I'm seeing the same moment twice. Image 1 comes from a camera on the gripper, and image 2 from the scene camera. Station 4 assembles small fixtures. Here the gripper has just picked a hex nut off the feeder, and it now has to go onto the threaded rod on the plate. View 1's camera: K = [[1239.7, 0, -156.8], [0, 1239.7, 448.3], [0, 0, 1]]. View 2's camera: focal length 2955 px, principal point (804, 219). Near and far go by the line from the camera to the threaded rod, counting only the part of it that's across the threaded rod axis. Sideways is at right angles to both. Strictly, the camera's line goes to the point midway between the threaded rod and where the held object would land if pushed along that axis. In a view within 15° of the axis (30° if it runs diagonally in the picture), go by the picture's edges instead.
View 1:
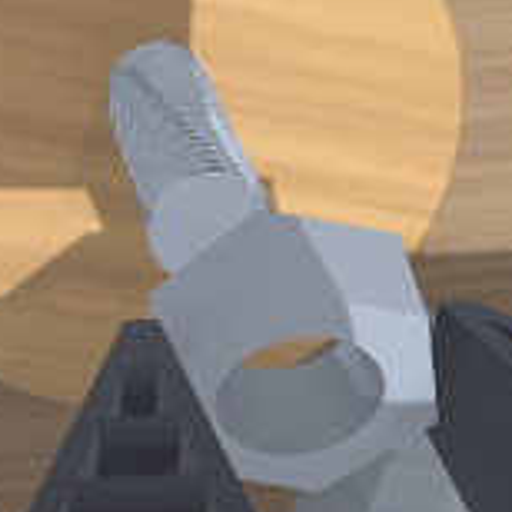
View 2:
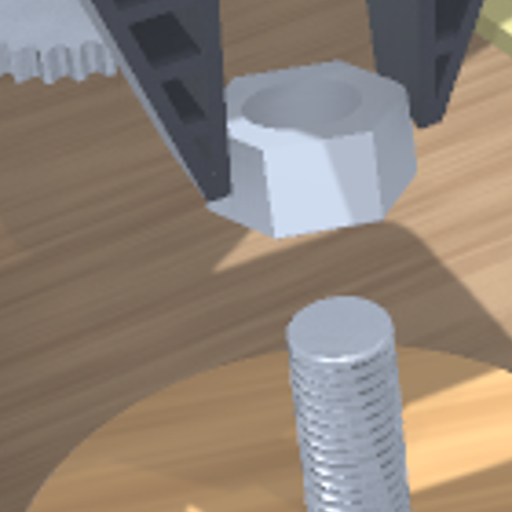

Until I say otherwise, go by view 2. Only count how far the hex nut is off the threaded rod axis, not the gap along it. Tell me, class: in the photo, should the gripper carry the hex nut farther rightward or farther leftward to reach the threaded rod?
It should carry it farther rightward.
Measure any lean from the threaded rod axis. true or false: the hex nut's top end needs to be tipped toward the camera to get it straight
true
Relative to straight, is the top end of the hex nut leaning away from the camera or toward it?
It leans 9.8 degrees away from the camera.
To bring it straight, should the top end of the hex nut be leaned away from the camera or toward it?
Lean it 9.8 degrees toward the camera.
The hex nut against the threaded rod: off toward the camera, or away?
toward the camera
